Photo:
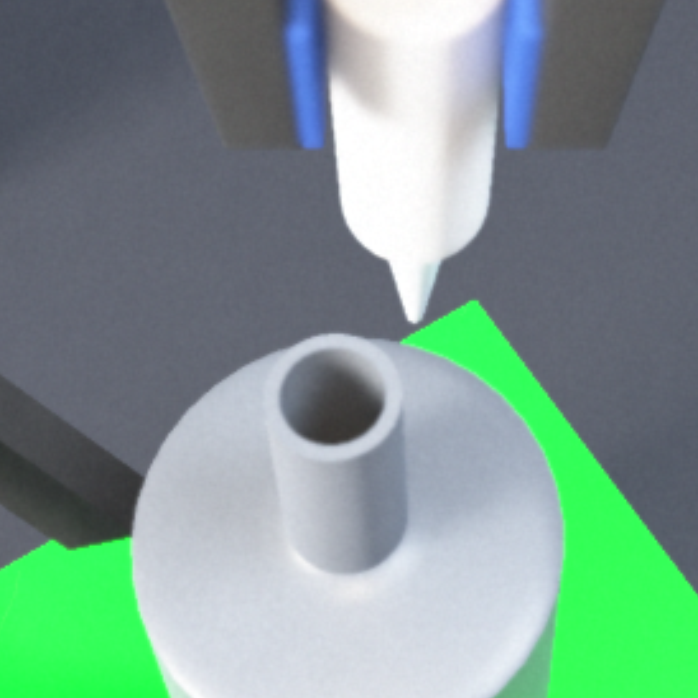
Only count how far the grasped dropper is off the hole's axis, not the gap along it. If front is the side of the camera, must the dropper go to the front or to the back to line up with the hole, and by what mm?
To the back, 5.1 mm.
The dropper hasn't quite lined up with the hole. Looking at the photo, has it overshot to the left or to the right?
It has overshot to the right.
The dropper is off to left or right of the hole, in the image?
Right
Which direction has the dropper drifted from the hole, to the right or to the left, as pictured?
It has drifted to the right.
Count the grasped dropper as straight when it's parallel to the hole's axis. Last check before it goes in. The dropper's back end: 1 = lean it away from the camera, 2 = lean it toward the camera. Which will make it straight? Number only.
1
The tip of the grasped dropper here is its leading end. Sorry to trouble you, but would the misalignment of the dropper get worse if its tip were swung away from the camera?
Yes
